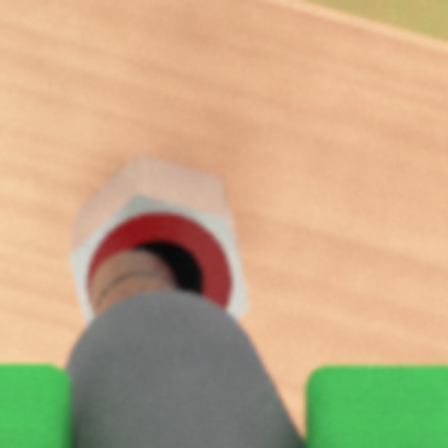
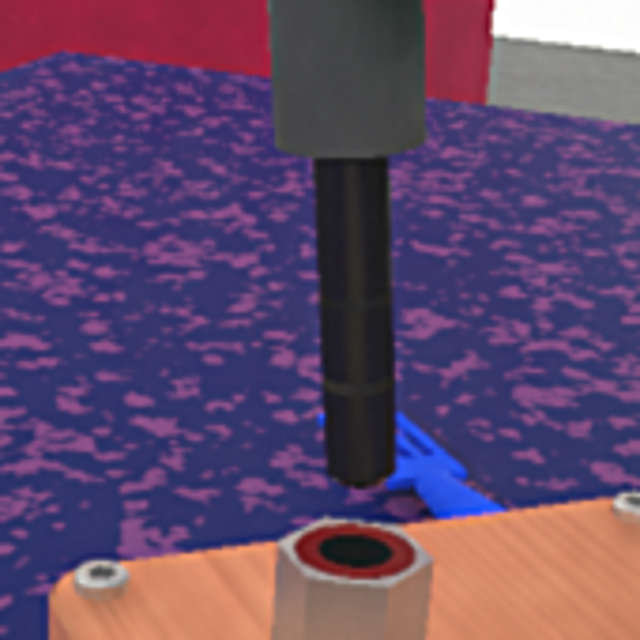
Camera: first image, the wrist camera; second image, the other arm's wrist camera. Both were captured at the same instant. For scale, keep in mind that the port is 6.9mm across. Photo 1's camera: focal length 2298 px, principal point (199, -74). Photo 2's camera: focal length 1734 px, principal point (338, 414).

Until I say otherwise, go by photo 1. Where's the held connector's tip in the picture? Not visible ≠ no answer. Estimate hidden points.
(132, 291)
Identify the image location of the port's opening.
(159, 283)
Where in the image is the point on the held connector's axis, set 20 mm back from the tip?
(151, 354)
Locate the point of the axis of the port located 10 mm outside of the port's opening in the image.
(160, 321)
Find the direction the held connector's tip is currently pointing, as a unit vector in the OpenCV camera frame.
[-0.09, -0.04, 0.99]
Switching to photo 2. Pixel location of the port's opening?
(355, 551)
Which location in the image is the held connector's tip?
(361, 478)
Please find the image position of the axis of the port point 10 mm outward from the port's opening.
(363, 450)
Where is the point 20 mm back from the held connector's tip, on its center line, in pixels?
(354, 259)
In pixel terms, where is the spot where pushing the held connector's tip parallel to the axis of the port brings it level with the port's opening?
(355, 564)
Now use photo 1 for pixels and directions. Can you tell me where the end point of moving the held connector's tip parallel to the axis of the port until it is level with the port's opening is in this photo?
(132, 260)
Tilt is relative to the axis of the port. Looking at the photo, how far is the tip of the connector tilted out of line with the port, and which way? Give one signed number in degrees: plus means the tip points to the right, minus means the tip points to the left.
-4°
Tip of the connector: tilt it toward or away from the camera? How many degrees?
Toward, 4°
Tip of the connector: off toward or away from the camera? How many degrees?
Away, 4°
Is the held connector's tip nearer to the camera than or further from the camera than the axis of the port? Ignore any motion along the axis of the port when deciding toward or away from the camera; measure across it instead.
nearer
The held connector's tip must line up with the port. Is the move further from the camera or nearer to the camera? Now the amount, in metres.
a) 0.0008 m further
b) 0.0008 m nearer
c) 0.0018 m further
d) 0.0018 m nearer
c
